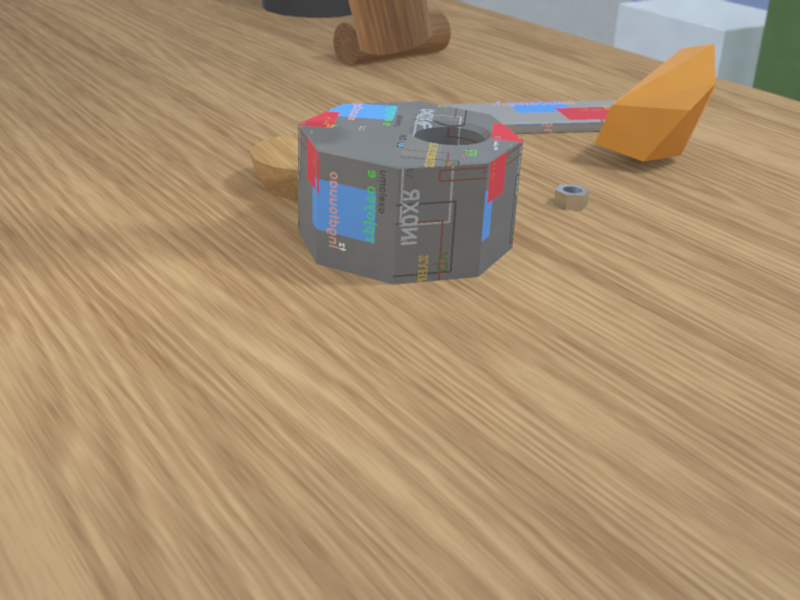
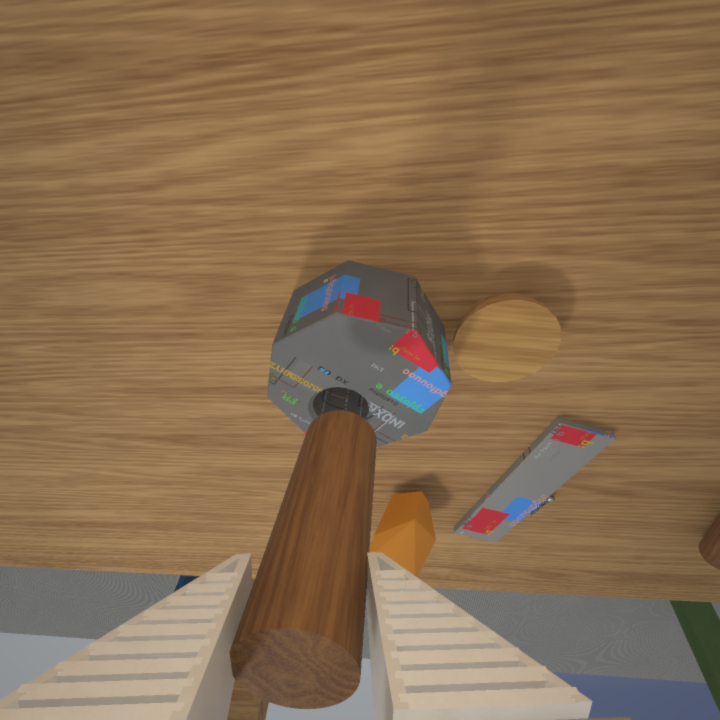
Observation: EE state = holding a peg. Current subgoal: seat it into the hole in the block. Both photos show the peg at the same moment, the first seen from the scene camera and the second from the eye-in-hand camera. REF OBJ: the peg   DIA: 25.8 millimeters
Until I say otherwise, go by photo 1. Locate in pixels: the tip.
(396, 38)
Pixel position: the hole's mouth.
(449, 132)
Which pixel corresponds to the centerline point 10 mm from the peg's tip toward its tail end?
(390, 11)
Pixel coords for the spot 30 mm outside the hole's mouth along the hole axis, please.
(455, 50)
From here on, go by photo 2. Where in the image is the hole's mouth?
(340, 410)
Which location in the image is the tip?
(341, 441)
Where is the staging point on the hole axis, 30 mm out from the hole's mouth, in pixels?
(331, 465)
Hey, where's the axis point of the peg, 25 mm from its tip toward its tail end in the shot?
(331, 488)
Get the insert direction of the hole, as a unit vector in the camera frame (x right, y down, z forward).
[0.08, -0.65, 0.75]
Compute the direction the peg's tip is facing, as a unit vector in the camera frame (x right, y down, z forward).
[0.07, -0.41, 0.91]
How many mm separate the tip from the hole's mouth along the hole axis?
34 mm
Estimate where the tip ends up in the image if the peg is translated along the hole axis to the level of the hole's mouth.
(350, 376)
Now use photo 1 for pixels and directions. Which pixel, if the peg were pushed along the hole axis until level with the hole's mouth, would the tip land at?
(392, 134)
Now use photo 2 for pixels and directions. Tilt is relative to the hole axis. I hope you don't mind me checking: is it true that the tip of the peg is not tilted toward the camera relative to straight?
Yes
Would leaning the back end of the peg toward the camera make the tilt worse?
Yes
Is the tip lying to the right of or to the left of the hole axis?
right
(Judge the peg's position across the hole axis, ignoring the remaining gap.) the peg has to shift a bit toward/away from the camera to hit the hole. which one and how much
away, 22 mm
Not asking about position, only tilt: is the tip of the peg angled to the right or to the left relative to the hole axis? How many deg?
2° right
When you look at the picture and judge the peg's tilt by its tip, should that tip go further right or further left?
The tip should go further left.
